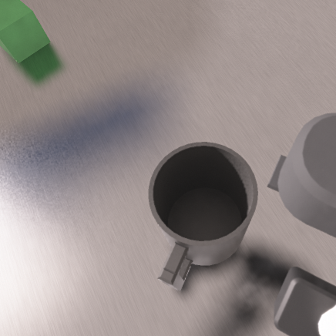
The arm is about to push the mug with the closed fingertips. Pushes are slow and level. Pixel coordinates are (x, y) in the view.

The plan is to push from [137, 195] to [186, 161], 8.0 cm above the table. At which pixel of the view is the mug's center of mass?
[201, 217]

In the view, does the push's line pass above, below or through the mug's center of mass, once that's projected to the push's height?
Above it

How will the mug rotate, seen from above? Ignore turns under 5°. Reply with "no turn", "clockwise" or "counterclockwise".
clockwise
